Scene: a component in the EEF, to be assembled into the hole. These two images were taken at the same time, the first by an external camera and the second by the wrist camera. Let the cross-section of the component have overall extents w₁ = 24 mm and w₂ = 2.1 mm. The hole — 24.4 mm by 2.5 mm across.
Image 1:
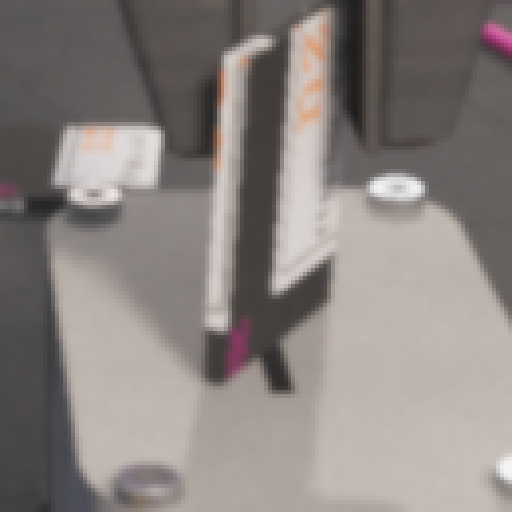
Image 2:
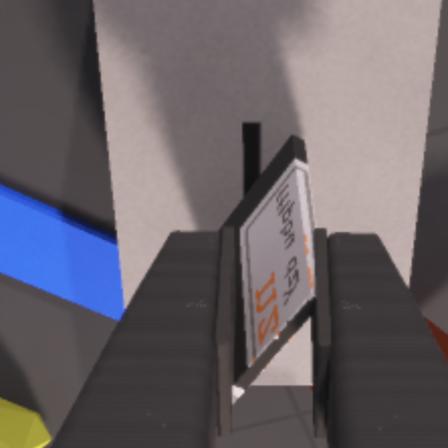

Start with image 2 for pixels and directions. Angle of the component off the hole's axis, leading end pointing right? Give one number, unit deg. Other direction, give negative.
-2

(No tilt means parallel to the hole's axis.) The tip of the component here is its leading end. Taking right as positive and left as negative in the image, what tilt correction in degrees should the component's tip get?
2°

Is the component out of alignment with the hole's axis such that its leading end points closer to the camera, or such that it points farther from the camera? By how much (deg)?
1° closer

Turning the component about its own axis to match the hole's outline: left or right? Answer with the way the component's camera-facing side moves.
left

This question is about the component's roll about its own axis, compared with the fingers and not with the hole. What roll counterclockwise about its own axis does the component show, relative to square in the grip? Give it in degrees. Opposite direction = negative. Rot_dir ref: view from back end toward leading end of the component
-32
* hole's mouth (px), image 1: x=267, y=343
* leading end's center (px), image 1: x=267, y=342
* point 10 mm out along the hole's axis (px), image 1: x=271, y=246
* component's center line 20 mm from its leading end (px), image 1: x=283, y=146
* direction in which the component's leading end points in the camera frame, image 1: [0.01, 0.91, 0.42]
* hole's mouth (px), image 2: x=251, y=194
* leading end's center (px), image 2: x=252, y=196
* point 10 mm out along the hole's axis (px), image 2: x=252, y=239
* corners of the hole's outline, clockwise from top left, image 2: x=242, y=122, x=260, y=122, x=260, y=260, x=243, y=260
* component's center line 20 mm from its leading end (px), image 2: x=259, y=292
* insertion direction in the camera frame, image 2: [-0.03, -0.67, 0.75]
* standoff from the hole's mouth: 0.2 mm
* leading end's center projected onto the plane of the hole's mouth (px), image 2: x=252, y=195
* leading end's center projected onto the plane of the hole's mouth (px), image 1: x=267, y=344

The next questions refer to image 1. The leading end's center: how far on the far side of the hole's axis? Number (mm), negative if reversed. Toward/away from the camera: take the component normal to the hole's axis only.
-0.1

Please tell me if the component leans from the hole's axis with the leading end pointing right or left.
left

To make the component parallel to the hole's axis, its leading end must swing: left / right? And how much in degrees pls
2° right
